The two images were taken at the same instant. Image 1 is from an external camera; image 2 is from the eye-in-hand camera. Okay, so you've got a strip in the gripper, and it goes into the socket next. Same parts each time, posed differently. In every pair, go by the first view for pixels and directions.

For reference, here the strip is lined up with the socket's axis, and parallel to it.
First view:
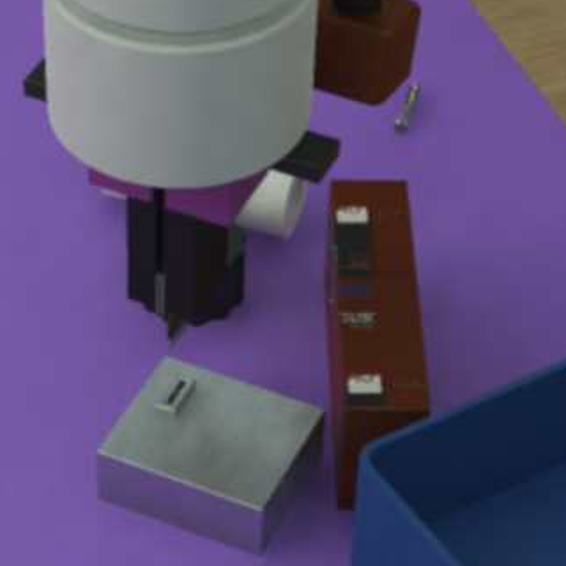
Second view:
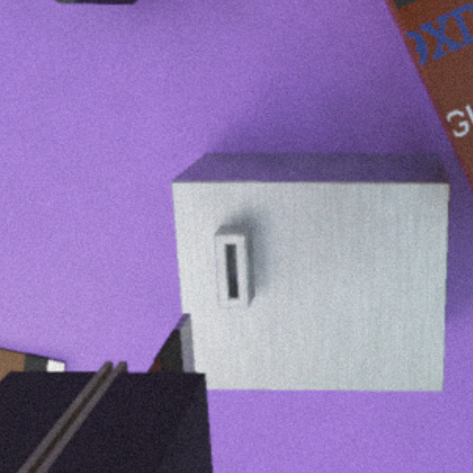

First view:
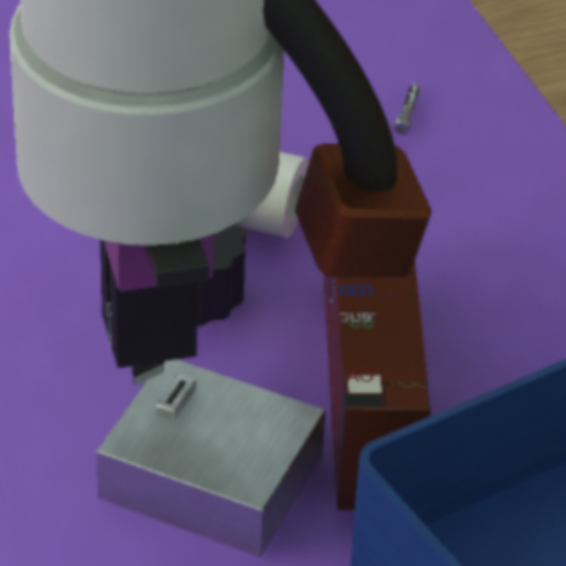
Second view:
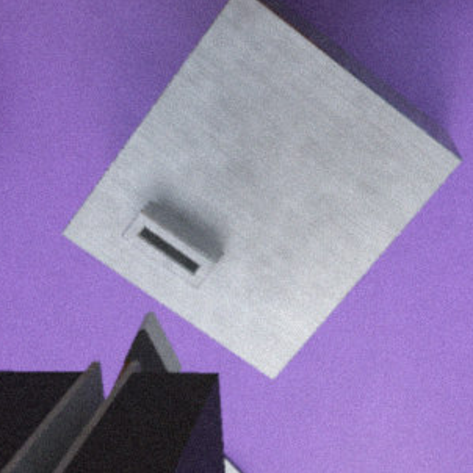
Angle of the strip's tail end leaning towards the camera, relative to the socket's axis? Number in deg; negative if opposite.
+9

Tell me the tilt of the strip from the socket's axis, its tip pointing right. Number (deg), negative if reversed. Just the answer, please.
+1

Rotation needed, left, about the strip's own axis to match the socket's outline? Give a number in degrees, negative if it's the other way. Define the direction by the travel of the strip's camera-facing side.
-34

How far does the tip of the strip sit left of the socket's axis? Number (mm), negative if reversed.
+8.3
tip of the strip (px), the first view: (148, 377)

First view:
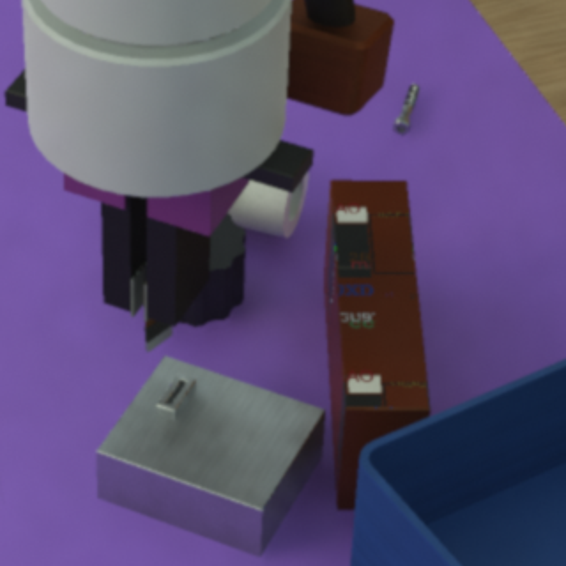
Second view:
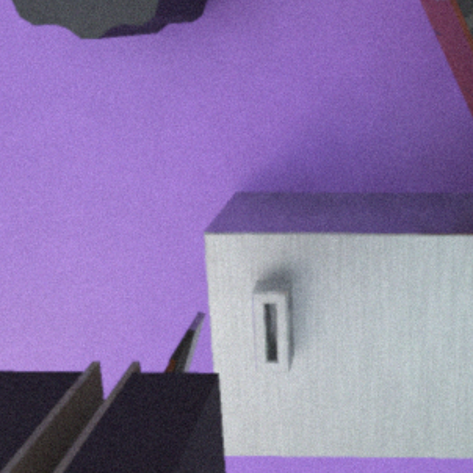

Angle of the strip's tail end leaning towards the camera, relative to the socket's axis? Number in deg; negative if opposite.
+1

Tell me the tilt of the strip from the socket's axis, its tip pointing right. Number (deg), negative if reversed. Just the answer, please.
+2

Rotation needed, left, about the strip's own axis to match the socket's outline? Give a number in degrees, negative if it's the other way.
-19

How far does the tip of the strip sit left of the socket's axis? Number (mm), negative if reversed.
+5.3
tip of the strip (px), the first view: (159, 343)
